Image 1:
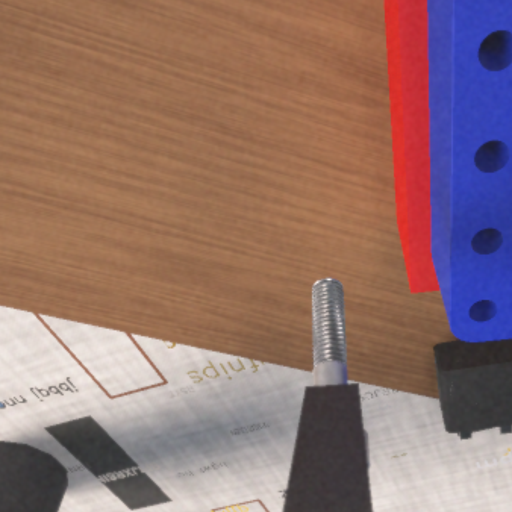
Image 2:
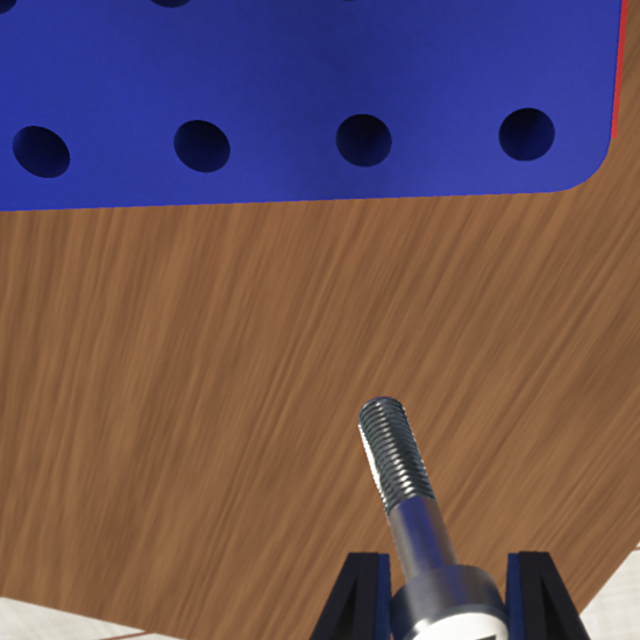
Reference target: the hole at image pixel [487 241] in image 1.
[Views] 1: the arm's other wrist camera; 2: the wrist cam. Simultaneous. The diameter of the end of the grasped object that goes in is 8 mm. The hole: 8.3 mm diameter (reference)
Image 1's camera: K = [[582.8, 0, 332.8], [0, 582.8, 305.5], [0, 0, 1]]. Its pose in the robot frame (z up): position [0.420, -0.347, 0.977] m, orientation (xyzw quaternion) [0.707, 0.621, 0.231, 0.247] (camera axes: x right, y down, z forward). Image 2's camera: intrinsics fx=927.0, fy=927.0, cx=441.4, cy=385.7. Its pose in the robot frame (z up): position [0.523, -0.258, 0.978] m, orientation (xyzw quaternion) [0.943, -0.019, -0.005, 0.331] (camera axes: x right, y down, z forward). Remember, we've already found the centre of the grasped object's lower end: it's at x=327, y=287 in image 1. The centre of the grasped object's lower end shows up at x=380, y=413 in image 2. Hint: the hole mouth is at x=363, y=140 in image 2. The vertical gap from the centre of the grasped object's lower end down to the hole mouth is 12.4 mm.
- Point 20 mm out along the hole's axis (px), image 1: x=506, y=288
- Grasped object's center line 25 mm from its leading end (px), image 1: x=330, y=374
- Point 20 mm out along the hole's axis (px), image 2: x=354, y=204
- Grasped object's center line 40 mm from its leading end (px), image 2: x=442, y=603
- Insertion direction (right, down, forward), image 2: [0.00, -0.62, 0.78]
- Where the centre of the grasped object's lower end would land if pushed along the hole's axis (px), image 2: x=383, y=368
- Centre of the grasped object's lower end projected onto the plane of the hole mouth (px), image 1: x=327, y=258

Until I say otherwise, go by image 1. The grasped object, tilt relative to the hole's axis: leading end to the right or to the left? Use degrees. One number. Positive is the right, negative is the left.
3

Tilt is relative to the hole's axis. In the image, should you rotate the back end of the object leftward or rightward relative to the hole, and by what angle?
Rightward, 3°

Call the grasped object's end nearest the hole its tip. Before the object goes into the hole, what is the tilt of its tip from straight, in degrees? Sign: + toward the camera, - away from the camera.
+14°

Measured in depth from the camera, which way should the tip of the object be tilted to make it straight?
Away from the camera

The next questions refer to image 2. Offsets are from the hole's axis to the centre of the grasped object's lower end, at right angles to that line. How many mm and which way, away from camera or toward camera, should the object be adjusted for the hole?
41.7 mm toward the camera.

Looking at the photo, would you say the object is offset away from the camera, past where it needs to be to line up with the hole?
Yes
